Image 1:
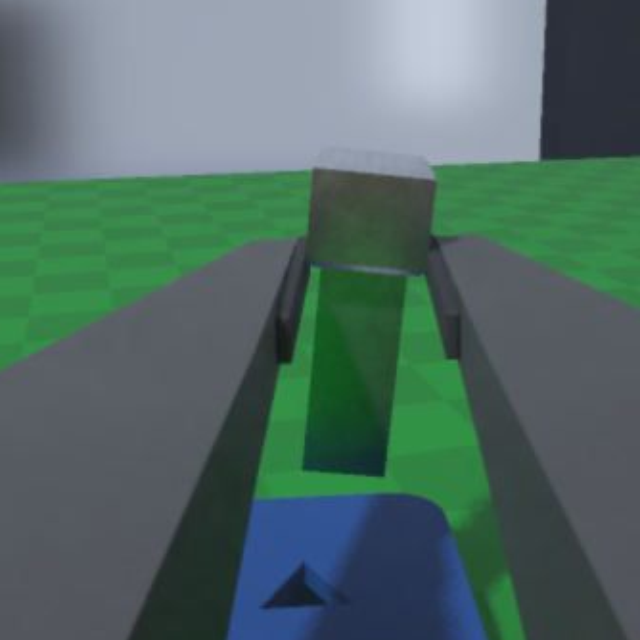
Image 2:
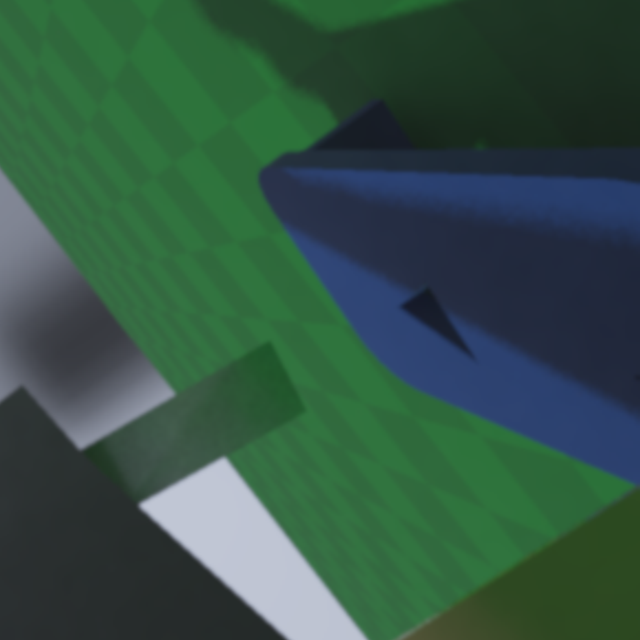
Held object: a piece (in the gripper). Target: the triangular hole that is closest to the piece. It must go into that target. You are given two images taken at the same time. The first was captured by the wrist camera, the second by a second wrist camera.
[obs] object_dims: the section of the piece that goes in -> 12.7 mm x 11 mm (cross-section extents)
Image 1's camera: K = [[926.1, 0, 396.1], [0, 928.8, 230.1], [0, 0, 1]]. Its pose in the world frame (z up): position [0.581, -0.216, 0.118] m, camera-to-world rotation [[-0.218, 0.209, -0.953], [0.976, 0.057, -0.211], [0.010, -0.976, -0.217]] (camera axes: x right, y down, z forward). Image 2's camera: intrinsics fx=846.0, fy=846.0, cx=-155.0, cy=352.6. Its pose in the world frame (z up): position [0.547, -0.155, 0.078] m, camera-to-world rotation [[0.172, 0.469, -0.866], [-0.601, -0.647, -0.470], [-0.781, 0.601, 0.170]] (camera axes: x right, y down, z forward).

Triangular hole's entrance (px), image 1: (305, 589)
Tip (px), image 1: (343, 463)
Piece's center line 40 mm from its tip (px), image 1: (369, 212)
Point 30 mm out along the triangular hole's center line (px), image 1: (303, 412)
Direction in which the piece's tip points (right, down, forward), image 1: [-0.11, 0.97, 0.21]
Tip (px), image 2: (276, 368)
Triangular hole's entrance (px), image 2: (432, 317)
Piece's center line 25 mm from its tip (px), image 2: (123, 455)
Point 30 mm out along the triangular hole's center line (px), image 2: (248, 442)
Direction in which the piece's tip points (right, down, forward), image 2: [0.84, -0.52, -0.15]
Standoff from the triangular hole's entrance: 2.05 cm
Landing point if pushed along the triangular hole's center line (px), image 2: (401, 281)
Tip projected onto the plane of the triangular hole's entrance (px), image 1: (344, 580)

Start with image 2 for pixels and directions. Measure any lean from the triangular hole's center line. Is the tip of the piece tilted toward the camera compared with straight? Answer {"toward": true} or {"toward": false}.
{"toward": false}

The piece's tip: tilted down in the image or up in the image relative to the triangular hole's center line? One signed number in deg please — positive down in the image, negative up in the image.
5

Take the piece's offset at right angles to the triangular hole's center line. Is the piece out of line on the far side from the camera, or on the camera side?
On the camera side, 1.3 mm.

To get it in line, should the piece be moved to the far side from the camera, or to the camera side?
To the far side from the camera, 1.3 mm.
